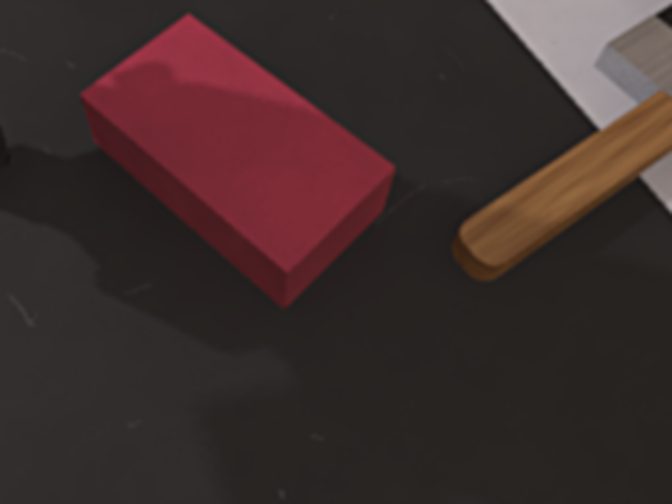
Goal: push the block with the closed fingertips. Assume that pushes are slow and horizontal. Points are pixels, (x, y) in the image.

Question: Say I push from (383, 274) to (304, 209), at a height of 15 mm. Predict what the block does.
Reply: It slides along with almost no turn.
